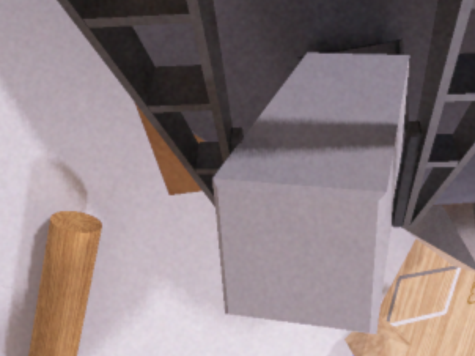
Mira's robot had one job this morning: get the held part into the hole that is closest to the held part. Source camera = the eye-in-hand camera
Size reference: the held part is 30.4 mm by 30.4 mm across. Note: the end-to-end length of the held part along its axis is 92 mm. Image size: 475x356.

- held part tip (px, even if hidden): x=355, y=102
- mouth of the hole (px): x=355, y=96
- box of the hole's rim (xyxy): [301, 42, 406, 143]
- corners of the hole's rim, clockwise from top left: x=301, y=59, x=399, y=42, x=406, y=130, x=316, y=143
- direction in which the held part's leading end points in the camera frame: [0.25, -0.49, 0.83]
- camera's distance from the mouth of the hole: 19.9 cm
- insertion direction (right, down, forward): [0.10, -0.61, 0.79]
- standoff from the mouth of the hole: 9 mm
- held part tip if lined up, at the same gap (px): x=356, y=107
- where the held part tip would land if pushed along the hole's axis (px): x=355, y=90

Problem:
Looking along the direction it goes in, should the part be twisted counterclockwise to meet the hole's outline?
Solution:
Yes.

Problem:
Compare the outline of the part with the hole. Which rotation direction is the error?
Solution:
Clockwise

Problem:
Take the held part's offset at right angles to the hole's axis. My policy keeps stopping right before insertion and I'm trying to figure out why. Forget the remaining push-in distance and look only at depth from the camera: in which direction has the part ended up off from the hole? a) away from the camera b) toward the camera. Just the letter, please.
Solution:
b

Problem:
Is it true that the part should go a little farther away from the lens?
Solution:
Yes

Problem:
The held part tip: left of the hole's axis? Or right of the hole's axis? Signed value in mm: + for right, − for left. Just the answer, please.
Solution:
0

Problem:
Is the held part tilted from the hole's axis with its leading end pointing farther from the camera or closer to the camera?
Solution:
farther

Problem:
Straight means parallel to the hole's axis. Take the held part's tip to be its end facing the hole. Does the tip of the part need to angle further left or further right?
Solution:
Further left

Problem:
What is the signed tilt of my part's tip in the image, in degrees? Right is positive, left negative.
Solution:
8°
